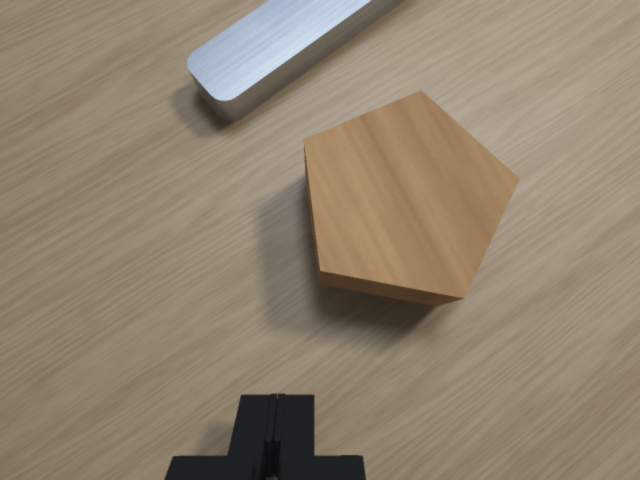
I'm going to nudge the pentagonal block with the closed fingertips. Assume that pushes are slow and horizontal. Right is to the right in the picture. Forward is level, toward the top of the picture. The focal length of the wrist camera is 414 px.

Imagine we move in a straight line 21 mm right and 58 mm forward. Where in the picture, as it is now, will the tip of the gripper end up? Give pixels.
(346, 220)

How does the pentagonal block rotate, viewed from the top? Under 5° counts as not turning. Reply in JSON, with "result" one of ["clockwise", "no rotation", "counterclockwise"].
{"result": "clockwise"}

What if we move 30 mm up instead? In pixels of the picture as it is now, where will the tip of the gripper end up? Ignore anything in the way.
(267, 432)

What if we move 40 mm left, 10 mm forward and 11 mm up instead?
(131, 377)

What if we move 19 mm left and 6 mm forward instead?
(213, 389)

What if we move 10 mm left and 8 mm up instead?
(239, 415)
